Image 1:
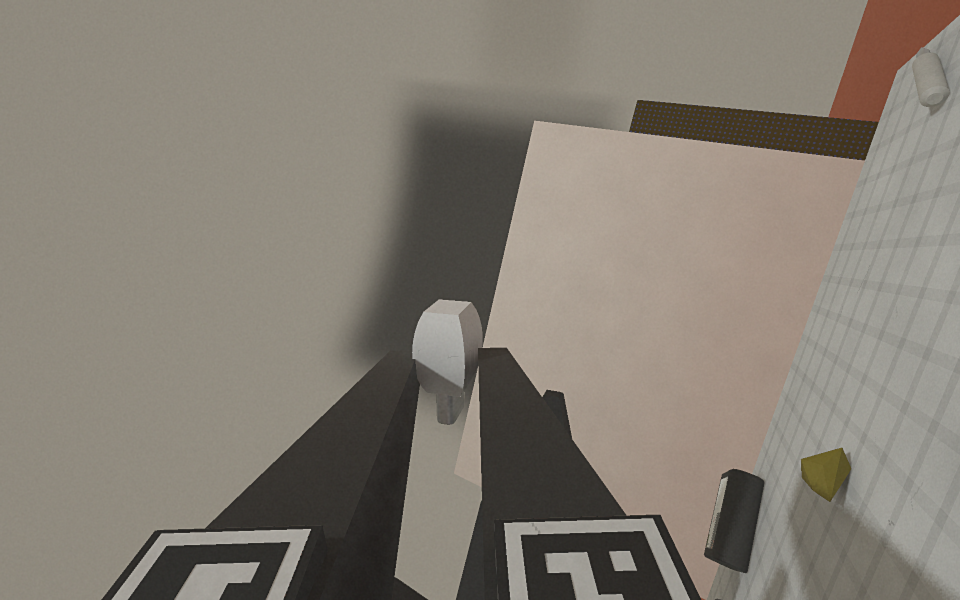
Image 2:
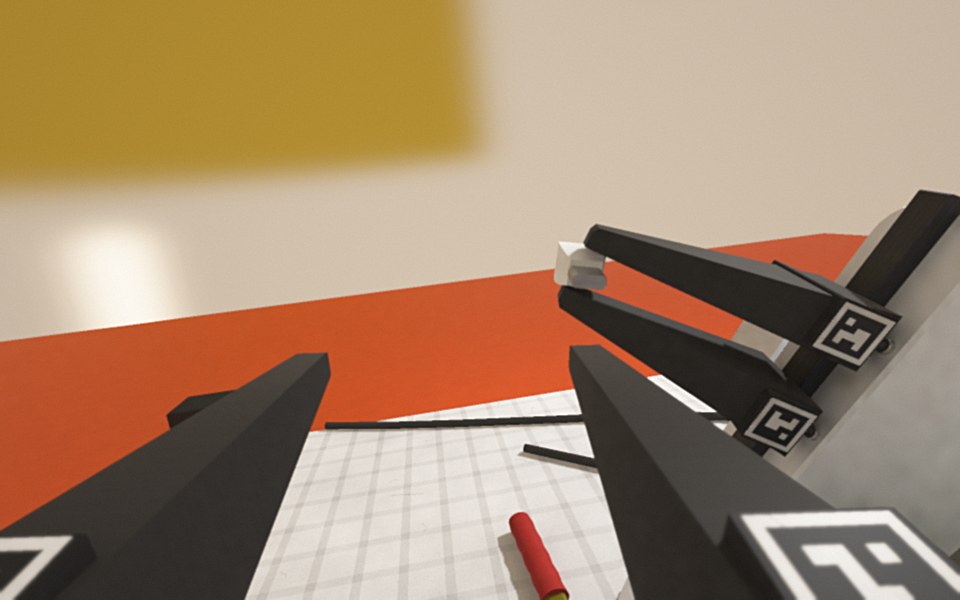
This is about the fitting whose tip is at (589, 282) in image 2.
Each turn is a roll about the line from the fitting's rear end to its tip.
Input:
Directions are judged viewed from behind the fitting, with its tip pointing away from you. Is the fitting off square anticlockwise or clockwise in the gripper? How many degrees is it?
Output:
17° clockwise
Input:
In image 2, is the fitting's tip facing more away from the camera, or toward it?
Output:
toward
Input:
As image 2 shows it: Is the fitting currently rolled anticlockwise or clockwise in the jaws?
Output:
anticlockwise
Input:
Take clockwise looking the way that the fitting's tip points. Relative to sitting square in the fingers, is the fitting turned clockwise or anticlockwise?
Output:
clockwise
